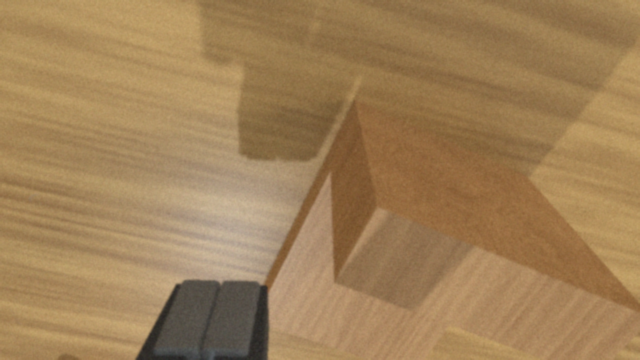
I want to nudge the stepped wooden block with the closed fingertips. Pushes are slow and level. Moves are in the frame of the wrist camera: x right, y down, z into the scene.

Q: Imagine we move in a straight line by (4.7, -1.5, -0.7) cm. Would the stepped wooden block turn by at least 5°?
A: Yes

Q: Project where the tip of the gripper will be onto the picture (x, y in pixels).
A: (430, 250)

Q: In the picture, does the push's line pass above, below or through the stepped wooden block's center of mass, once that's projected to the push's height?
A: Above it
